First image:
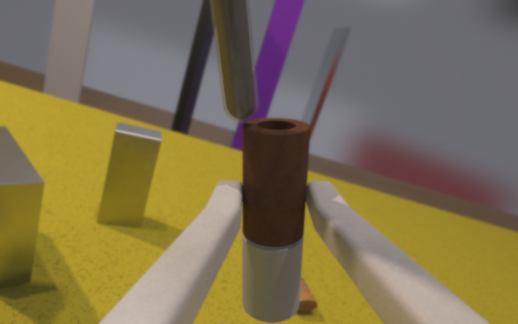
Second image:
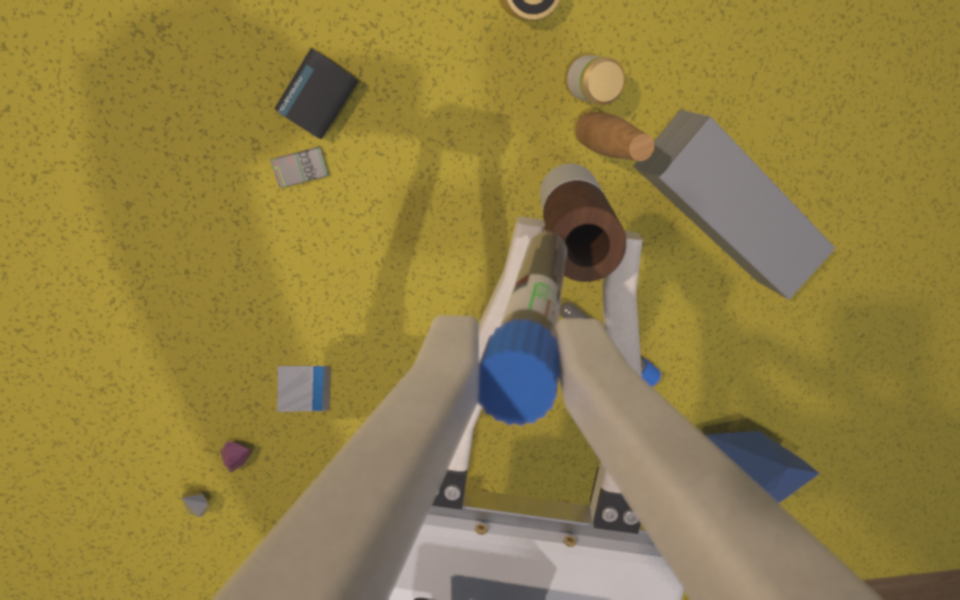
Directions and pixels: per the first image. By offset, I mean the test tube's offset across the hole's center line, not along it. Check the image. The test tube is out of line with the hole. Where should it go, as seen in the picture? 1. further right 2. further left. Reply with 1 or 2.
1
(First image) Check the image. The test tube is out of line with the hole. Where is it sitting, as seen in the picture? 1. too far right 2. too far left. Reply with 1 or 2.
2
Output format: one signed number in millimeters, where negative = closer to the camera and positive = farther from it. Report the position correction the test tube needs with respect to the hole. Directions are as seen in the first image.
1.6
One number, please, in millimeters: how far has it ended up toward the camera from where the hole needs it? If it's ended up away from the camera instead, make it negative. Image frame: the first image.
+1.6 mm
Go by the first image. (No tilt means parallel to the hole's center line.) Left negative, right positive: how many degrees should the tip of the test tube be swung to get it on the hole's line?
-6°
